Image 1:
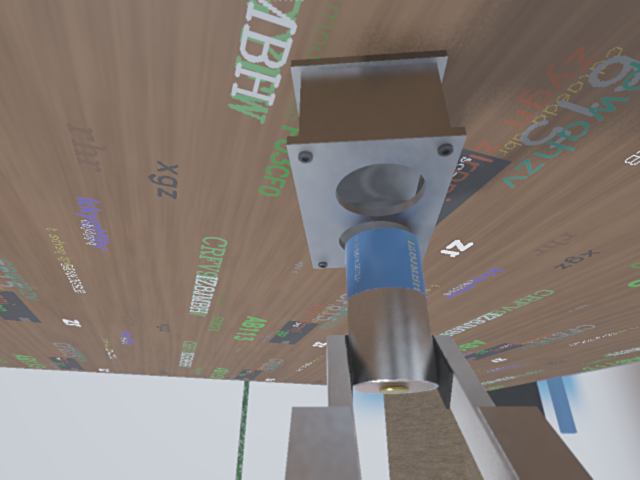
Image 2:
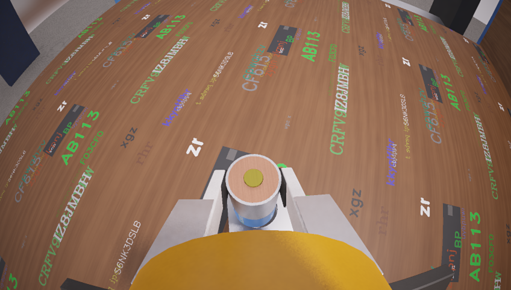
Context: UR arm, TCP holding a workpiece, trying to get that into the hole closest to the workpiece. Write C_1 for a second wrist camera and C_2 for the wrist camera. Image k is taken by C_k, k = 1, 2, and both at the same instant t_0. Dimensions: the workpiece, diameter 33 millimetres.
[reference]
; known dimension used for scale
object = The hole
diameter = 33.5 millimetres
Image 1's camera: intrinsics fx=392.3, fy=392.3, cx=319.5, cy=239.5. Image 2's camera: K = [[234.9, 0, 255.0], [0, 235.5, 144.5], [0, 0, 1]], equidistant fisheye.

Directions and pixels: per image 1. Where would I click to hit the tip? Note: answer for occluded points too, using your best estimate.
(381, 245)
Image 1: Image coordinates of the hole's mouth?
(375, 240)
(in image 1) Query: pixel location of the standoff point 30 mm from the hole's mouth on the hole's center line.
(380, 302)
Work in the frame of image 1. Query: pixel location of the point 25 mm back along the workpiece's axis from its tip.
(386, 298)
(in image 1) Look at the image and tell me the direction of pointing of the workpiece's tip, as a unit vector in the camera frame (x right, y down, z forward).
[0.00, -0.87, 0.48]
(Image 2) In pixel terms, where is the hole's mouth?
(257, 208)
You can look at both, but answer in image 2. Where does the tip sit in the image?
(254, 207)
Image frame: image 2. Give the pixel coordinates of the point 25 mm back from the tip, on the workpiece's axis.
(254, 198)
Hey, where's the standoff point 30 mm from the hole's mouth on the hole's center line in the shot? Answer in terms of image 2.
(257, 196)
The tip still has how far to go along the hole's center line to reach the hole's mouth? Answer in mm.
3.0 mm
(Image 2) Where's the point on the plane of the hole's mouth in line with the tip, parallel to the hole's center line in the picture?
(254, 208)
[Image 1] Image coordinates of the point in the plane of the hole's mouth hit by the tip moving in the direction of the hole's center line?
(381, 240)
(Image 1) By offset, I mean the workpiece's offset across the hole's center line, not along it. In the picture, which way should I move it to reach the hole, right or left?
left
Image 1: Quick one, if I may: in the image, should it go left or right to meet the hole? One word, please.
left
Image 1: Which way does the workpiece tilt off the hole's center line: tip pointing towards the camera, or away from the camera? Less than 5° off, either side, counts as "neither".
neither
